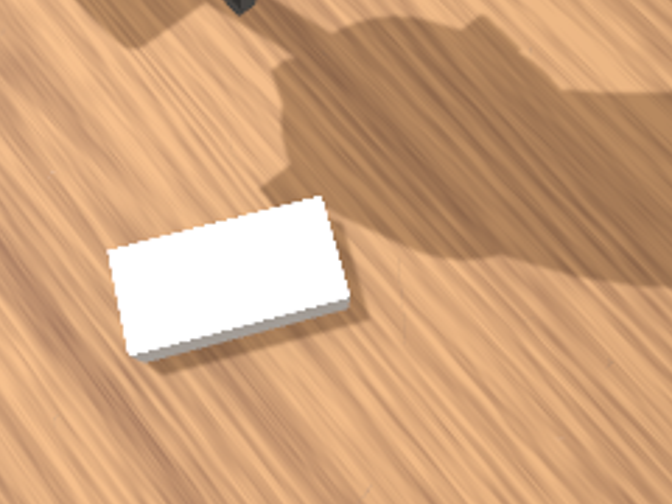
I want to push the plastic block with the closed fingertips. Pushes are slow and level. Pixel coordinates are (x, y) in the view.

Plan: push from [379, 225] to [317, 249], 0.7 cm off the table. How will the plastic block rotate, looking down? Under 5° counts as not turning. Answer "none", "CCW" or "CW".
none
